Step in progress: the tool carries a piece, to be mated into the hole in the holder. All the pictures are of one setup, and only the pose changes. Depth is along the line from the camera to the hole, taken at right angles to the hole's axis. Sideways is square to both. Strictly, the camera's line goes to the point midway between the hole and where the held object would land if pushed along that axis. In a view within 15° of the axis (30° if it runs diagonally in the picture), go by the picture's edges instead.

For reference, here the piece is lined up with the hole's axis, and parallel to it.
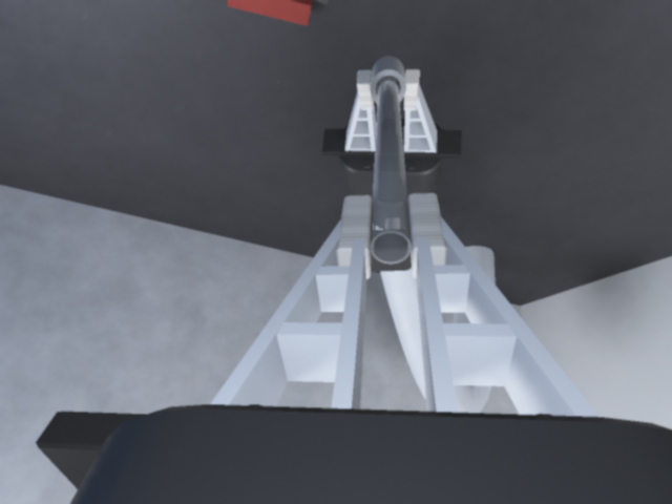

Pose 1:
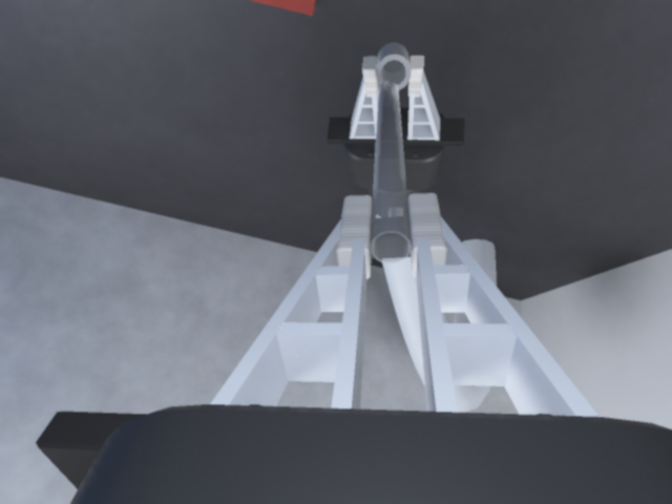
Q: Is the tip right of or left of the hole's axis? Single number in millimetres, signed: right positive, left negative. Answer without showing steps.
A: -2.7

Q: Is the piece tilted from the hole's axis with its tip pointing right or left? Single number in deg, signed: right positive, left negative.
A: 0

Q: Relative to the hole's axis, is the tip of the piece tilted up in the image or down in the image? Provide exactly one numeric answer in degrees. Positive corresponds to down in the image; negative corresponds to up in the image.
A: 0

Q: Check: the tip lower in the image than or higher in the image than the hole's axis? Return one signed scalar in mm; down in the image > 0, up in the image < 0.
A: +5.4

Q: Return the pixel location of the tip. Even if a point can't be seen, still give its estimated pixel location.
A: [388, 90]

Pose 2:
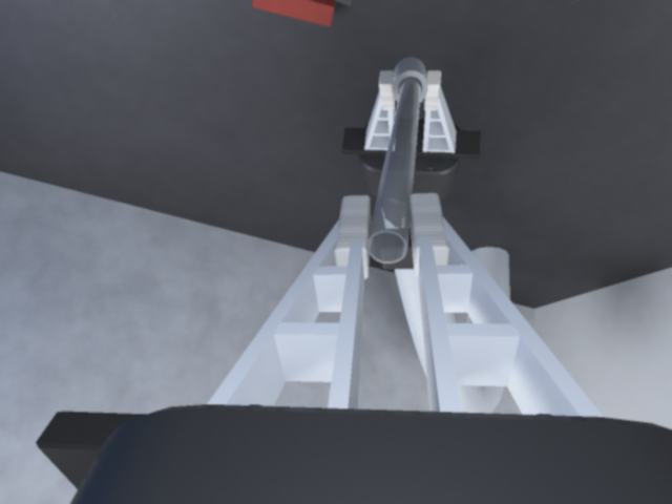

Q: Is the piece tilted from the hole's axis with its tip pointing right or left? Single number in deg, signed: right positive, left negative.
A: +3

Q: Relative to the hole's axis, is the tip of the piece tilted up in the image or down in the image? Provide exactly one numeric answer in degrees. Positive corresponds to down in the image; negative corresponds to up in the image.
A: 0

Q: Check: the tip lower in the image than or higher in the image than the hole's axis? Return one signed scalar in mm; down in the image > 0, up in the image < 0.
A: -2.2

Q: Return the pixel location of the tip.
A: [410, 90]

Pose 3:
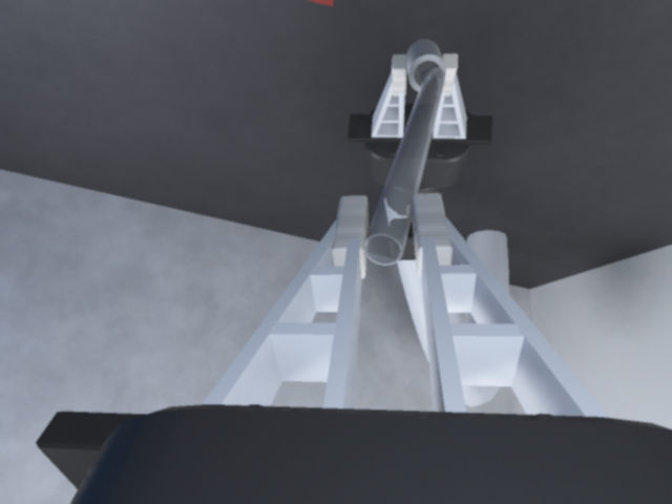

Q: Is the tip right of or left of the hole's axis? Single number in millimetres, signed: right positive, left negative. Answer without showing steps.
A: +3.2

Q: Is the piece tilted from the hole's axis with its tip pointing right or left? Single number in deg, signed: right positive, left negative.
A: +10

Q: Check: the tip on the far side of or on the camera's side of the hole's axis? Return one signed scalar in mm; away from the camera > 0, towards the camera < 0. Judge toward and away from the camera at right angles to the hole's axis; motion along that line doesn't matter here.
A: +2.1

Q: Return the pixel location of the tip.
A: [435, 78]

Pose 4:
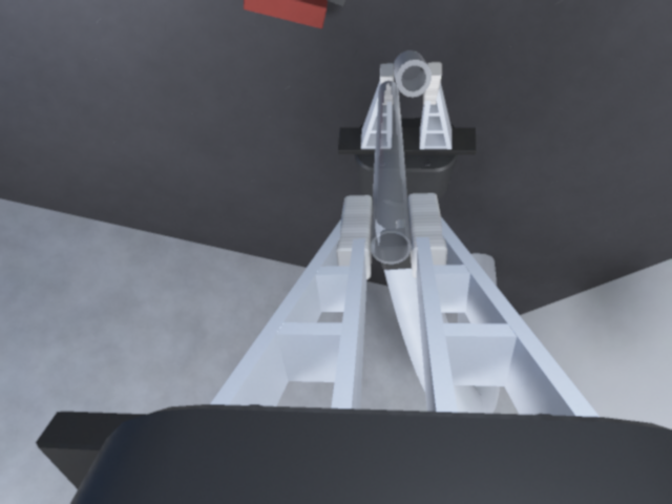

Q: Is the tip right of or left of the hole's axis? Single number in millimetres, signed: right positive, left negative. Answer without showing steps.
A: -14.4

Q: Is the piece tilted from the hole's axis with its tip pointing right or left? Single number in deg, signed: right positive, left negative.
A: +2

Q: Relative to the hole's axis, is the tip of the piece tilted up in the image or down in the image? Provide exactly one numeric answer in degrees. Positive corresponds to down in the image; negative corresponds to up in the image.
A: -3

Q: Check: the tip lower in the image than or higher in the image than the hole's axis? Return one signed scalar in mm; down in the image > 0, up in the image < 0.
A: +3.8

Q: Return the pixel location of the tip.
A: [388, 90]

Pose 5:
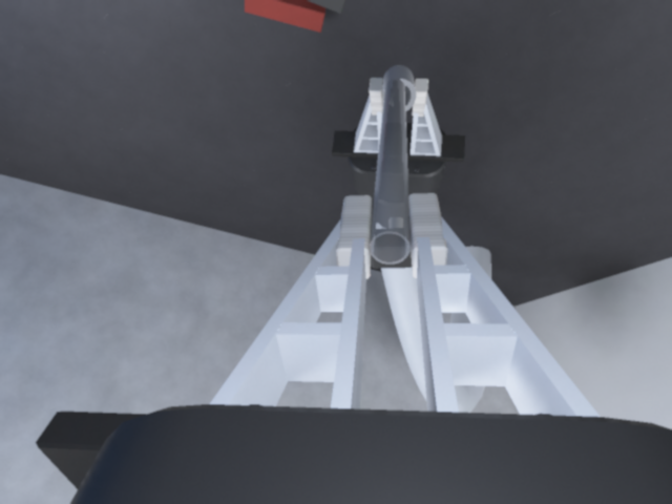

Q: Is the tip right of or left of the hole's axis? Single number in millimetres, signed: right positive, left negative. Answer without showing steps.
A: -2.2

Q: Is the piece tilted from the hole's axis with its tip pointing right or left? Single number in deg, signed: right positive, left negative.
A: +1

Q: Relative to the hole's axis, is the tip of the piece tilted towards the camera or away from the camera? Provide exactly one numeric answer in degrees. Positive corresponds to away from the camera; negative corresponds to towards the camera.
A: 0

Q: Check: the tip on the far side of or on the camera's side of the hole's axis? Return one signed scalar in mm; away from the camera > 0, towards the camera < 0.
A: -9.9

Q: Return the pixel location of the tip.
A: [394, 88]

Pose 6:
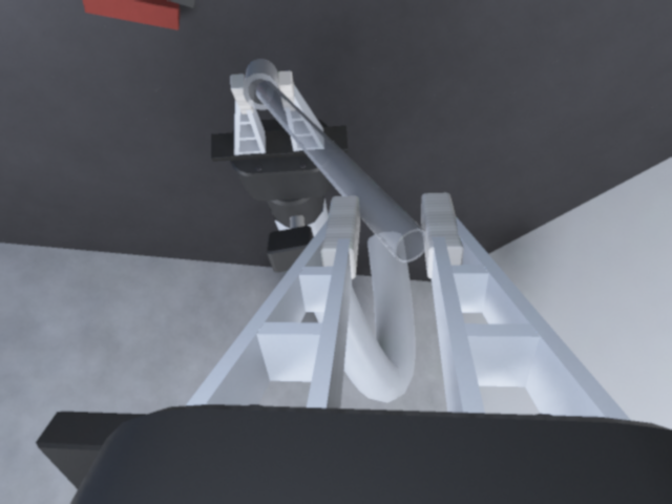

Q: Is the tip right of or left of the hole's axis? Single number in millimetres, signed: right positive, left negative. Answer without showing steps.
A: +2.8

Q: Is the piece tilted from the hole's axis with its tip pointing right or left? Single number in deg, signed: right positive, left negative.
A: -16

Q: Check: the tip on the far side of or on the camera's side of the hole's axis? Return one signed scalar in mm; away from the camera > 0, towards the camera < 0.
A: -4.8

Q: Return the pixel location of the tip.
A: [266, 91]

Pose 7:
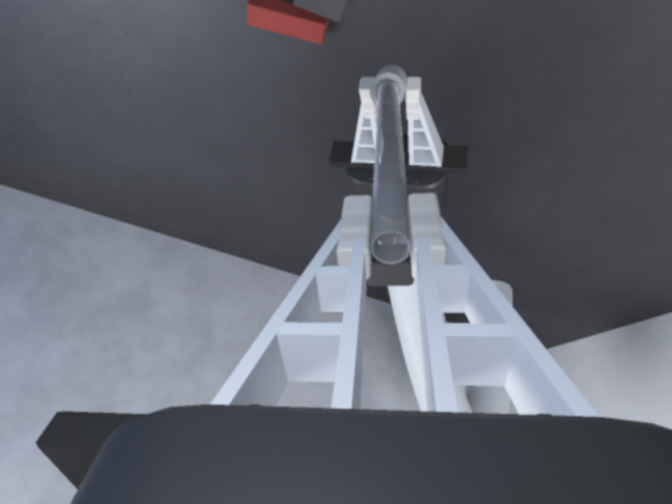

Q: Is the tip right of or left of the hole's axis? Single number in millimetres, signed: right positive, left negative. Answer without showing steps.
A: +1.0

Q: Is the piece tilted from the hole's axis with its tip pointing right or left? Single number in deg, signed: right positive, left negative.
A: -5

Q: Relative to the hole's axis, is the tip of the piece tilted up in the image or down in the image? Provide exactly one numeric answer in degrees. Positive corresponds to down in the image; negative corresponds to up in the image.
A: -6

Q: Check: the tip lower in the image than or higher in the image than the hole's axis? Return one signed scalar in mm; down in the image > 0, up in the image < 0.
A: -1.7

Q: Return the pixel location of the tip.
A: [388, 90]
